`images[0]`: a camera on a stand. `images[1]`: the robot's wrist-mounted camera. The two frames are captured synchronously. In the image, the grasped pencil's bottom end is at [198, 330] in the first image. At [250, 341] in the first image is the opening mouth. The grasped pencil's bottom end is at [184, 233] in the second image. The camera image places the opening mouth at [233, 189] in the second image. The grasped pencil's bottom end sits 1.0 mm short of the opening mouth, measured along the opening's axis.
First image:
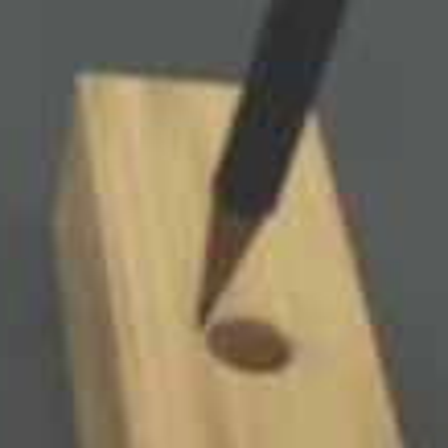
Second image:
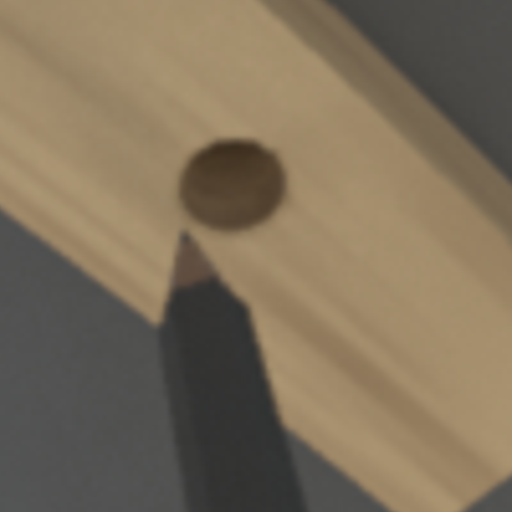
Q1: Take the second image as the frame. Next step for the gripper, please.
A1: Tilt the grasped pencil's back end 3.9 degrees to the left and 4.9 degrees further from the camera, pivoting on its leading end. Move the grasped pencil 6 mm to the right and 5 mm nearer to the camera. Then slide it straight in.
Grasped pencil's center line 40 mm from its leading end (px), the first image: [280, 85]
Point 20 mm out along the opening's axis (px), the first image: [276, 222]
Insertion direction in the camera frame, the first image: [-0.09, 0.87, 0.48]
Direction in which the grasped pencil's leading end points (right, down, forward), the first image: [-0.20, 0.87, 0.46]
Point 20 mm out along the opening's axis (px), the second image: [241, 277]
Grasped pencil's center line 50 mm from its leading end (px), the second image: [235, 462]
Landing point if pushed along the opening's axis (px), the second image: [184, 229]
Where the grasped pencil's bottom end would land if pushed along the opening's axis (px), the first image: [196, 335]

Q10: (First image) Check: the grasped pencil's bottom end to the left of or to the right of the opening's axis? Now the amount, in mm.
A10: Left, 7 mm

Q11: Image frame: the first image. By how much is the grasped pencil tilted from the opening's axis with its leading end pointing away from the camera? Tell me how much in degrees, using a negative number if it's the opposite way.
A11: -2.6

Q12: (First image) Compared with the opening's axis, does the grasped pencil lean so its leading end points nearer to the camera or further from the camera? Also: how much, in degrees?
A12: Nearer, 2.6 degrees
